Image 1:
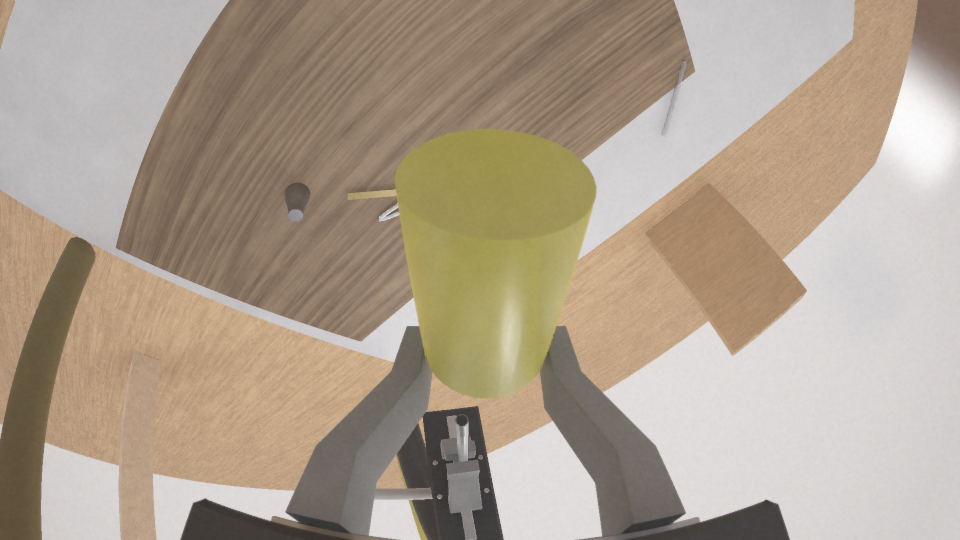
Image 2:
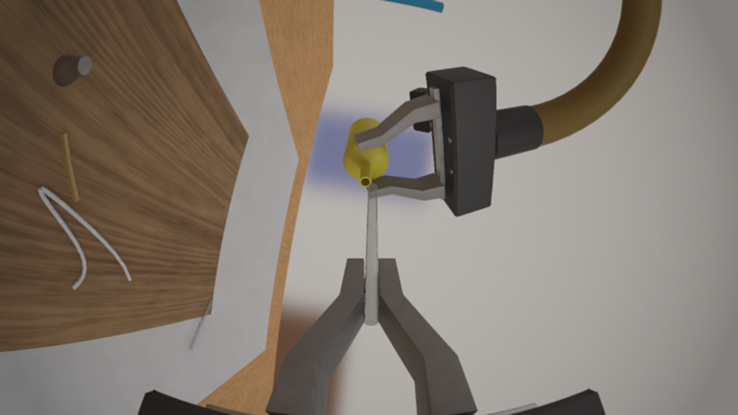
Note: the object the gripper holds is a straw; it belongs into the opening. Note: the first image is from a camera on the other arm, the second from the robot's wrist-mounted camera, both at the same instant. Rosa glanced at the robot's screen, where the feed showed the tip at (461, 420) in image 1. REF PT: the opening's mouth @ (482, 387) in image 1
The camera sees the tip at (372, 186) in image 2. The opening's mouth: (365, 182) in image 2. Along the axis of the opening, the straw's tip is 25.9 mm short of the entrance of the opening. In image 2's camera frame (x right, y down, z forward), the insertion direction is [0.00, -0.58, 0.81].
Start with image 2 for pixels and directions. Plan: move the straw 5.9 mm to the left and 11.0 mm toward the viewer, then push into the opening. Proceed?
No. That move goes the wrong way. Move the straw 5.9 mm to the left and 11.0 mm away from the viewer. Then push it straight in.
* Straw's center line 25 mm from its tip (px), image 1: (462, 433)
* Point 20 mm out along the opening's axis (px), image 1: (481, 402)
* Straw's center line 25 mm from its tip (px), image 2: (372, 205)
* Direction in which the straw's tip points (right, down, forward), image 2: [0.02, -0.58, 0.82]
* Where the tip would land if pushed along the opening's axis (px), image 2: (372, 170)
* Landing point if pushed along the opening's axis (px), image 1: (460, 402)
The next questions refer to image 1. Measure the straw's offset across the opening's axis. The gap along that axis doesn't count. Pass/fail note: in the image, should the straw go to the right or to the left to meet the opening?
To the right
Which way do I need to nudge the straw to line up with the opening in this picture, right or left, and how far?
Right, 9.8 mm
